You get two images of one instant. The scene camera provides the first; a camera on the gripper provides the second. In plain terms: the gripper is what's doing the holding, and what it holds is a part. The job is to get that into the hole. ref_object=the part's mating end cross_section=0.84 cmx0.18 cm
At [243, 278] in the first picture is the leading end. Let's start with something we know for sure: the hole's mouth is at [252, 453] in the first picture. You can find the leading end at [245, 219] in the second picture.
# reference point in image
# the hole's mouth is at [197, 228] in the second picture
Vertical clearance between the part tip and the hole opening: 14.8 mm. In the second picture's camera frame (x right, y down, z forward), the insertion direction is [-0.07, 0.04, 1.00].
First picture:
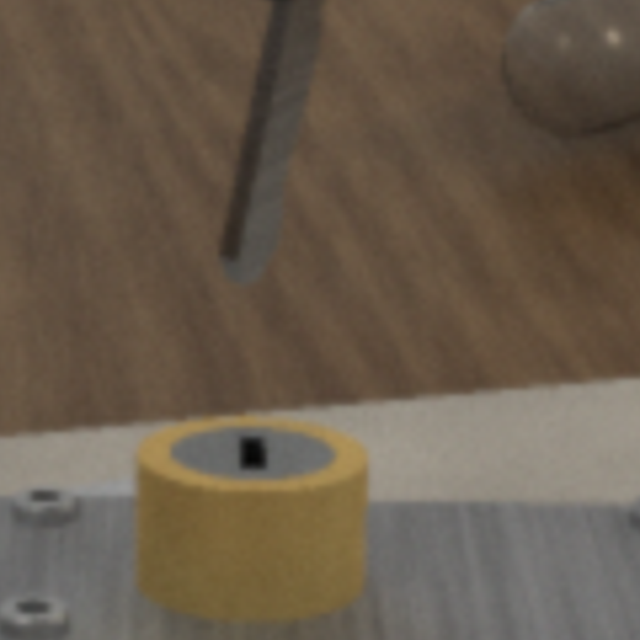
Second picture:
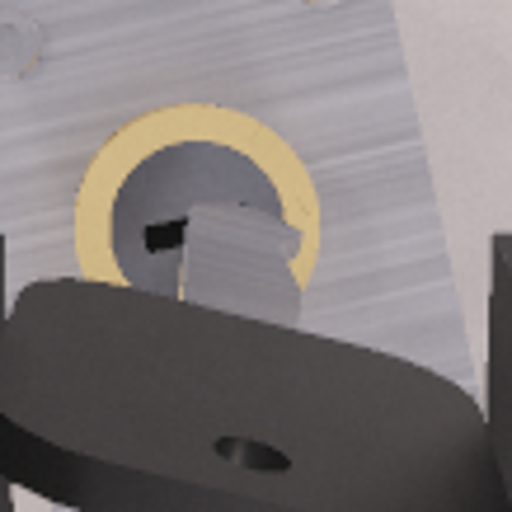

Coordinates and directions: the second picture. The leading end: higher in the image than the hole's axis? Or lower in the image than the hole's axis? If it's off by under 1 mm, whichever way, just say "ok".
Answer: Higher
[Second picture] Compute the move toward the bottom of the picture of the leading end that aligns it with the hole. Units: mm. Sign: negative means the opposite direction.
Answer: 1.8
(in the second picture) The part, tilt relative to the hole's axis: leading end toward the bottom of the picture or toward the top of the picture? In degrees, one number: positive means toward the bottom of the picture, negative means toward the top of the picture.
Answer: -11.2
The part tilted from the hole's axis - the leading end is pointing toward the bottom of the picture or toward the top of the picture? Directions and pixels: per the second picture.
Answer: Up
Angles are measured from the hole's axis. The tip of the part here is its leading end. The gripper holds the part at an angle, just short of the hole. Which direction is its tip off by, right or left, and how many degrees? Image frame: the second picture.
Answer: Right, 4.3 degrees
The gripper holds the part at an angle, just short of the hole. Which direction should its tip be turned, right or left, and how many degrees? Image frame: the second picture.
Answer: Left, 4.3 degrees
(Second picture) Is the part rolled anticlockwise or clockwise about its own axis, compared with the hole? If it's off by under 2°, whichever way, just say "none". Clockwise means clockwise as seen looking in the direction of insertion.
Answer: Clockwise
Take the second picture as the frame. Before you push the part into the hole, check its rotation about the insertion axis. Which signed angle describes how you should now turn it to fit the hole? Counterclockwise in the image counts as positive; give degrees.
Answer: +27.5°
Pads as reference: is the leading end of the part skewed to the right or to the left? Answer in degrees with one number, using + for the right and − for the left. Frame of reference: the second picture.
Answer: 0.0
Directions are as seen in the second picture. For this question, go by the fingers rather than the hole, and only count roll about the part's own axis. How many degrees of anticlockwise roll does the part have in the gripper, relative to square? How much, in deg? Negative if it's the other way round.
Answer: -15.0
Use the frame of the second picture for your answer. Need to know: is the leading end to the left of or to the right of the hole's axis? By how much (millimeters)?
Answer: Right, 2.8 mm
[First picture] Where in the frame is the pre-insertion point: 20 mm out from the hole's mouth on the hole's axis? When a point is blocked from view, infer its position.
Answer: [257, 230]
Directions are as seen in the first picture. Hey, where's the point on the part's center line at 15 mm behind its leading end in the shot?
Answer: [277, 118]
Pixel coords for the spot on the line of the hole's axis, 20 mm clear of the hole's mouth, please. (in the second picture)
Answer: [211, 249]
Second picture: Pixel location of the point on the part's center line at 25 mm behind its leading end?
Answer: [245, 325]
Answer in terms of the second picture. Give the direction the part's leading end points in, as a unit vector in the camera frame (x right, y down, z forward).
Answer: [0.00, -0.15, 0.99]
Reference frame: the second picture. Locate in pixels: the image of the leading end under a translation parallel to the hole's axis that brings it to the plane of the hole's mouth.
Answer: [231, 206]
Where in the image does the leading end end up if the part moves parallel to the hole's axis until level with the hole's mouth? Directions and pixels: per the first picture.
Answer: [239, 441]
